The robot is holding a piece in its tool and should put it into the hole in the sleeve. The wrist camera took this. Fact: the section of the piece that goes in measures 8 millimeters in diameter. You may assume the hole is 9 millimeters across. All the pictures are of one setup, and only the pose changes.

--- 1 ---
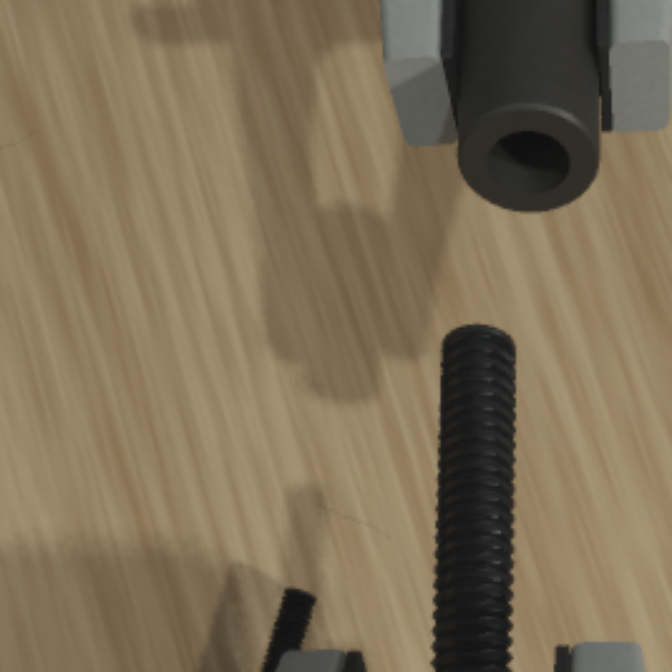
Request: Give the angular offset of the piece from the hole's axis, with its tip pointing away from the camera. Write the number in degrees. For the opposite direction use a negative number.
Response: 0
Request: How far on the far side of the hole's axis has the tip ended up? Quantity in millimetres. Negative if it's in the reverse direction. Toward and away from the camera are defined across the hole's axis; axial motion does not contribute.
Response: 0.5

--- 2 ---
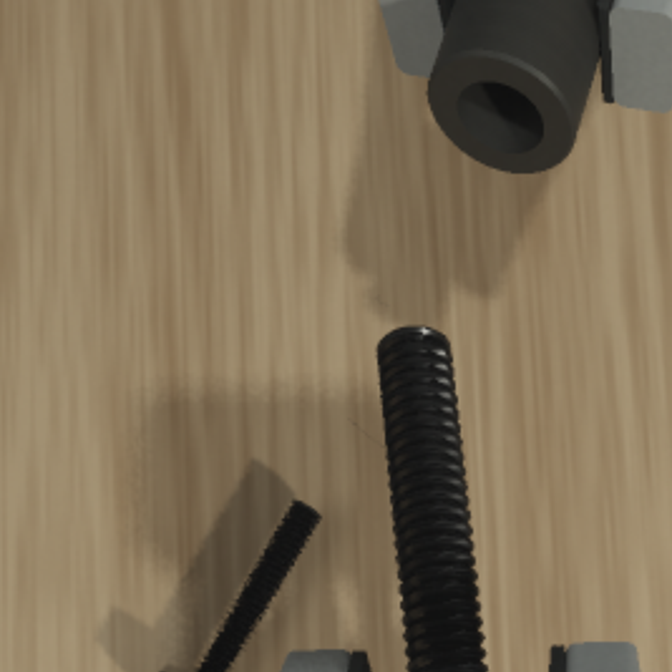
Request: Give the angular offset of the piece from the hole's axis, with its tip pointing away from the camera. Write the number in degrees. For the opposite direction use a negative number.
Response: 8
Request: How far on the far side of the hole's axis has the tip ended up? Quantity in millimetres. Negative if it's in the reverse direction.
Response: 8.9
